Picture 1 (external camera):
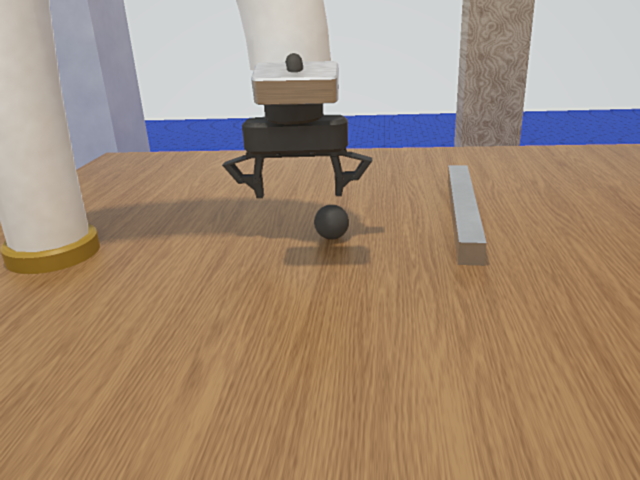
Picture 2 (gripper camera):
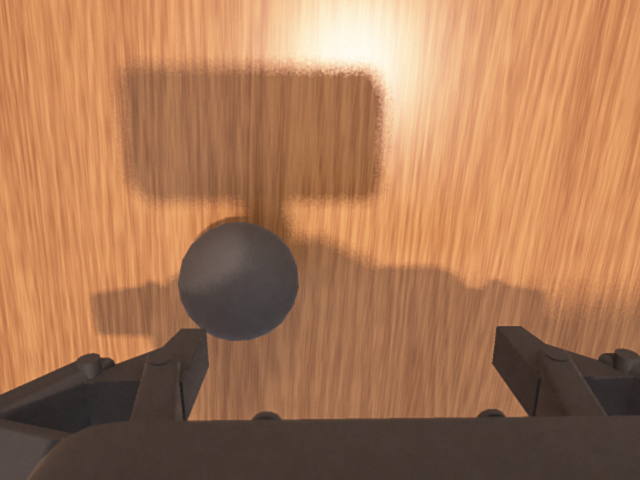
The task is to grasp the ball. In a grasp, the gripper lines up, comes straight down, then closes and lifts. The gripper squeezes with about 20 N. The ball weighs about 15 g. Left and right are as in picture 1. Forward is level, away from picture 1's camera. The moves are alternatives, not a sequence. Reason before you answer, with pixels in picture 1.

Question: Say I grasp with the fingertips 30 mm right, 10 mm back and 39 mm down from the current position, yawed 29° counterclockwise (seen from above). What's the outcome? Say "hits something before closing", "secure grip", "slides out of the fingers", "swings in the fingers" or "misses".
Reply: Open fingertips: (297, 241) and (360, 226)
Their height above the table: 5 mm
Way in: clear.
The fingers overlap it by 31 mm from their tips.
Width at the pads: 36 mm
Once gripped, the pads press on it head-on.
Weight: about 15 g
Center of mass: (331, 222), 1 mm horizontally from the middle of where it's gripped
The pads can hold that.
Answer: secure grip

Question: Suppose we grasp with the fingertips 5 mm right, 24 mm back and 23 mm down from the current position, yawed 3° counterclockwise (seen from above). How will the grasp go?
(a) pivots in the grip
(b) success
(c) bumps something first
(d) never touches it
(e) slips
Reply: Open fingertips: (268, 227) and (342, 223)
Their height above the table: 21 mm
Way in: a finger hits the ball at (341, 214).
Answer: c

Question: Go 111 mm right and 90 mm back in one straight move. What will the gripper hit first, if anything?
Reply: Path of the gripper's tip: (299, 195) to (422, 224)
Height above the table: 45 mm to 45 mm
Nothing is in the way.
Answer: Nothing

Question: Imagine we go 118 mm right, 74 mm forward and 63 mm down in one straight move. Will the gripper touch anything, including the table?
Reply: Path of the gripper's tip: (299, 195) to (403, 221)
Height above the table: 45 mm to -19 mm
After 108 mm, a finger hits the table at (338, 217).
Answer: Yes

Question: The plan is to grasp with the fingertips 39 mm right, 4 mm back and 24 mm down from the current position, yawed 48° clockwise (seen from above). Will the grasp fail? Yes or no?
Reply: Open fingertips: (315, 208) and (362, 227)
Their height above the table: 21 mm
Way in: clear.
The fingers overlap it by 15 mm from their tips.
Width at the pads: 34 mm
Once gripped, the pads press on it about 15° from head-on.
Weight: about 15 g
Center of mass: (331, 222), 9 mm horizontally from the middle of where it's gripped
The pads can hold that.
Answer: No

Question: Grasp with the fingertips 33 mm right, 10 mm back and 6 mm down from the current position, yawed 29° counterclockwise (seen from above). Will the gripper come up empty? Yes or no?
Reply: Open fingertips: (298, 210) and (363, 196)
Their height above the table: 39 mm
Way in: clear.
Between the pads: nothing. They close 3 mm short of it.
Answer: Yes

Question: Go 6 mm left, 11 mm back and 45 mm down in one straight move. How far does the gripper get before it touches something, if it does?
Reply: Path of the gripper's tip: (299, 195) to (296, 240)
Height above the table: 45 mm to 0 mm
After 10 mm, a finger hits the ball at (334, 206).
Answer: About 10 mm

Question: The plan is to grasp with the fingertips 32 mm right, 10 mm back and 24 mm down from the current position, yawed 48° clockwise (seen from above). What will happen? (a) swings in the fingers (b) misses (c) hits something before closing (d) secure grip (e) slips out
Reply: Open fingertips: (309, 210) and (355, 229)
Their height above the table: 21 mm
Way in: clear.
The fingers overlap it by 15 mm from their tips.
Width at the pads: 35 mm
Once gripped, the pads press on it about 10° from head-on.
Weight: about 15 g
Center of mass: (331, 222), 0 mm horizontally from the middle of where it's gripped
The pads can hold that.
Answer: d
